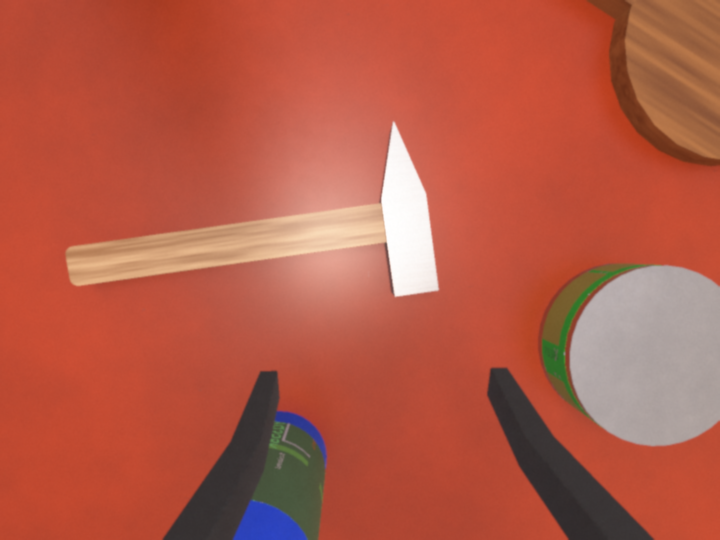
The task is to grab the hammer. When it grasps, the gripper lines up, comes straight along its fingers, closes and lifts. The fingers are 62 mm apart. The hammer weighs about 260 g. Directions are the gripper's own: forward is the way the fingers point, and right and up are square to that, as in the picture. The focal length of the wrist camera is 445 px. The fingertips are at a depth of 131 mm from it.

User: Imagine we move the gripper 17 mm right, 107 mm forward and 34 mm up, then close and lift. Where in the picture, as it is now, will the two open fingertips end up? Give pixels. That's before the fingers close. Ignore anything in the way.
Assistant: [339, 190] and [466, 190]

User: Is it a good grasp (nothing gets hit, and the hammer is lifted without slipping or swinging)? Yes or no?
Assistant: Yes
